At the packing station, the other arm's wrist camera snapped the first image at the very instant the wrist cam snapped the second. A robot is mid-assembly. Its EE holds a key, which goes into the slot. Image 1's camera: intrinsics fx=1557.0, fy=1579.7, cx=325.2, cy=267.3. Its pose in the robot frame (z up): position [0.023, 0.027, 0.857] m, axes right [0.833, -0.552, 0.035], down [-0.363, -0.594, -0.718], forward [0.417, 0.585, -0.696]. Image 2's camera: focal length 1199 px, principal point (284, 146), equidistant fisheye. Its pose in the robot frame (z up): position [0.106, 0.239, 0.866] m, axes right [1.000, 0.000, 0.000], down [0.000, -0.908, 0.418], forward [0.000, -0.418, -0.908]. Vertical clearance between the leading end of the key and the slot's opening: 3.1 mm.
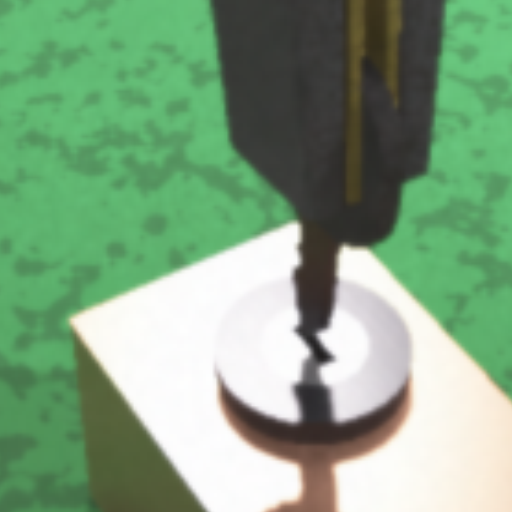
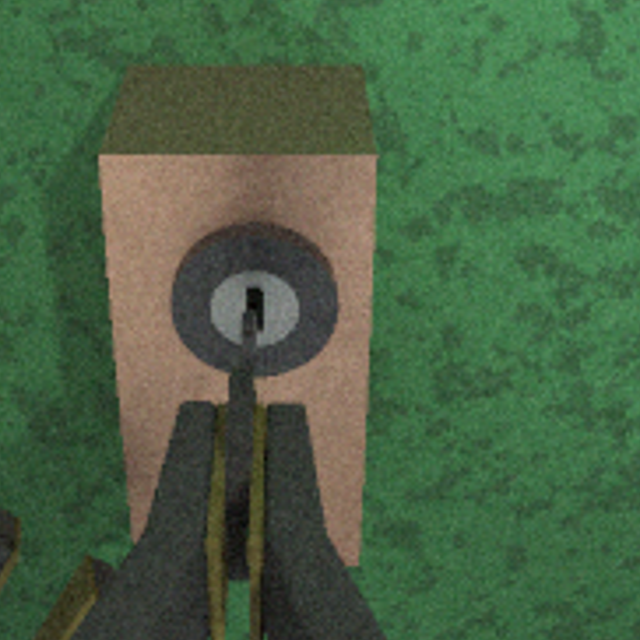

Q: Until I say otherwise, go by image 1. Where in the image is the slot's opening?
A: (314, 344)

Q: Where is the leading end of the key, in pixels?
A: (308, 327)

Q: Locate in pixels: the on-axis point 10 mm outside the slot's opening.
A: (316, 288)

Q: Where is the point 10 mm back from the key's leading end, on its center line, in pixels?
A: (313, 273)

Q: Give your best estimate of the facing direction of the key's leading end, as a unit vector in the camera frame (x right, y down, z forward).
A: [-0.07, 0.67, 0.74]

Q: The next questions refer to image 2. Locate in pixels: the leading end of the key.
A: (249, 317)

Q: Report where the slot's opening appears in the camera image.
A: (254, 309)

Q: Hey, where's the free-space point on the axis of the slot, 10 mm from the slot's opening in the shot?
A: (253, 346)

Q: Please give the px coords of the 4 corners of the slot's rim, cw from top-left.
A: (245, 286), (262, 286), (263, 331), (246, 331)

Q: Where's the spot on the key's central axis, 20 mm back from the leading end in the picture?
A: (245, 404)

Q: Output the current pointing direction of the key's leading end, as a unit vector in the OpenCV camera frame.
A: [0.00, -0.48, 0.88]

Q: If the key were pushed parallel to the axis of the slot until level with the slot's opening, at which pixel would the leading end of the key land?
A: (249, 306)

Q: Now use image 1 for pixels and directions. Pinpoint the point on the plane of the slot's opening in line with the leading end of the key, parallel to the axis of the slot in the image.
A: (307, 344)

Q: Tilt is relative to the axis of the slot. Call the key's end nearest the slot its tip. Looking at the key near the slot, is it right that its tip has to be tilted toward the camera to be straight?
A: Yes

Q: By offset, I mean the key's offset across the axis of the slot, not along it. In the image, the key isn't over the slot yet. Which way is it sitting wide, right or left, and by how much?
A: Left, 1 mm

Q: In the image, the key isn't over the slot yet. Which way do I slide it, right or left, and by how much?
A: Right, 1 mm

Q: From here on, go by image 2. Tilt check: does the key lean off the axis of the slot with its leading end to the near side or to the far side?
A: Near side
